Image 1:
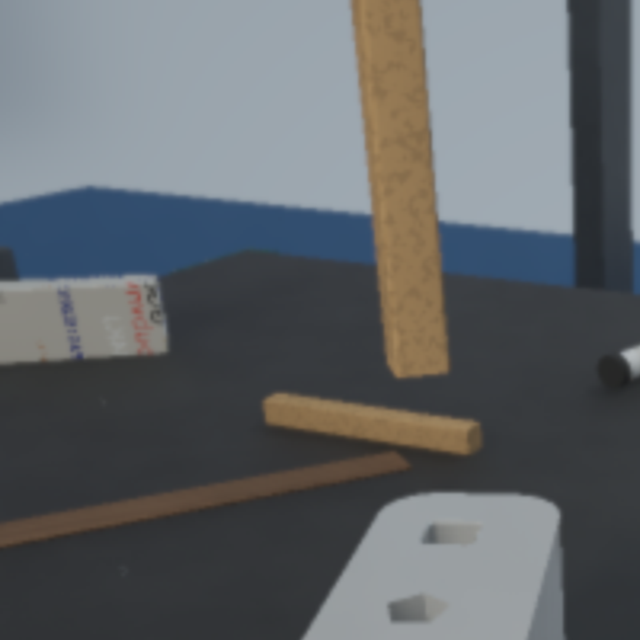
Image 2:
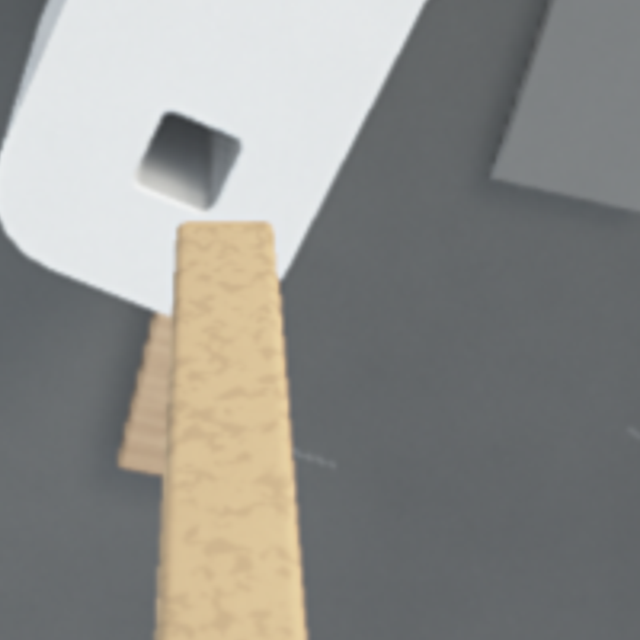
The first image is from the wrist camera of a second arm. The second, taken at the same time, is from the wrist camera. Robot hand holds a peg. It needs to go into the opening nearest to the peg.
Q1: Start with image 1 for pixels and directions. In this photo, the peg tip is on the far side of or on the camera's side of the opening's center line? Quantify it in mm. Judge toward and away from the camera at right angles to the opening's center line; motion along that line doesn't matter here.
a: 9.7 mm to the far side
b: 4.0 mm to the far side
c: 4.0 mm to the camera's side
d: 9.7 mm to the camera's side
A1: c

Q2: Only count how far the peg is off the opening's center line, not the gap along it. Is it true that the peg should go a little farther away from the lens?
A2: Yes

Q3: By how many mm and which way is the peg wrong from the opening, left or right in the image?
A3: 3.4 mm left

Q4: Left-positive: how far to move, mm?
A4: -3.4 mm

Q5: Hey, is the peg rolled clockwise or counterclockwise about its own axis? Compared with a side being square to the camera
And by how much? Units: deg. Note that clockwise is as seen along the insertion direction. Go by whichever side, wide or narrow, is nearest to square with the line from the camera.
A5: Can't tell exactly from this view: somewhere between 6 degrees counterclockwise and 34 degrees counterclockwise. I'd look again from closer, or from another side.

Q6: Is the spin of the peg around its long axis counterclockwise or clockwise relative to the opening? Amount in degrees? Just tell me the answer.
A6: counterclockwise, 25 degrees

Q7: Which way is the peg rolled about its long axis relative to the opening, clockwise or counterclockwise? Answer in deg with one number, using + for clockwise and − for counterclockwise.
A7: -25

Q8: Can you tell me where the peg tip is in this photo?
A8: (418, 367)

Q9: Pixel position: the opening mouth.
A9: (451, 532)

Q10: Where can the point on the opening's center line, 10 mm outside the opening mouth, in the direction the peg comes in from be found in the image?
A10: (447, 485)

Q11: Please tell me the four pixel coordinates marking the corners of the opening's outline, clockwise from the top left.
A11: (431, 520), (481, 522), (472, 544), (419, 543)

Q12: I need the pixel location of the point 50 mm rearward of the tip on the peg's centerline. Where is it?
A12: (391, 65)

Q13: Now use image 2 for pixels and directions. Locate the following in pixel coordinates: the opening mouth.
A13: (187, 163)

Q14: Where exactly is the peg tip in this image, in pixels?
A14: (225, 265)

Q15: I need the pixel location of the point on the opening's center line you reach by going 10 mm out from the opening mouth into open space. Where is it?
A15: (186, 196)

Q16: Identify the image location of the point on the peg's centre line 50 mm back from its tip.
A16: (229, 566)

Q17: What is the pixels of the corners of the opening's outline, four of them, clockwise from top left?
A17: (165, 108), (246, 142), (210, 216), (130, 183)

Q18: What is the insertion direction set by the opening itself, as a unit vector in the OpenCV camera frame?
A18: [0.01, -0.41, 0.91]

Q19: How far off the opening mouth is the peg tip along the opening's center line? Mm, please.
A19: 34.9 mm

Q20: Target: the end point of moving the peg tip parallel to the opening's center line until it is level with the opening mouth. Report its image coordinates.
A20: (223, 136)

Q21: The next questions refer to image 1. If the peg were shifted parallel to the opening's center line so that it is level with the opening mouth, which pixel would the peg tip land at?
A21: (434, 542)
